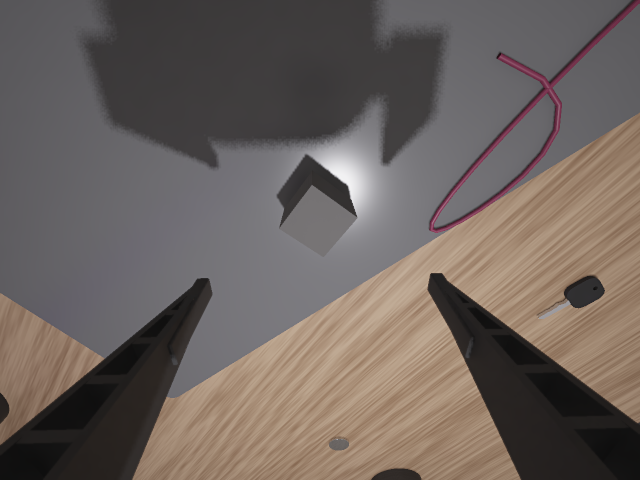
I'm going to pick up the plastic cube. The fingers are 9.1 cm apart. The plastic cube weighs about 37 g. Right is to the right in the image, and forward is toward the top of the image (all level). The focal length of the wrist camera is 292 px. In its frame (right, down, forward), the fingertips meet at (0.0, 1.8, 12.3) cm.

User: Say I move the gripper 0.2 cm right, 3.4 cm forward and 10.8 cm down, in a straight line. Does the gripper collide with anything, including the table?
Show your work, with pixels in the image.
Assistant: Path of the gripper's tip: (320, 283) to (320, 152)
Height above the table: 9.8 cm to -1.0 cm
After 10.3 cm, a finger hits the table at (395, 152).
Answer: Yes.

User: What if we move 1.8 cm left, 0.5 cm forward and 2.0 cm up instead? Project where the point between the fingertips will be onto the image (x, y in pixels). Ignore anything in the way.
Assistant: (270, 305)

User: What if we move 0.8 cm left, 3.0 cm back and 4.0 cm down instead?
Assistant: (304, 286)
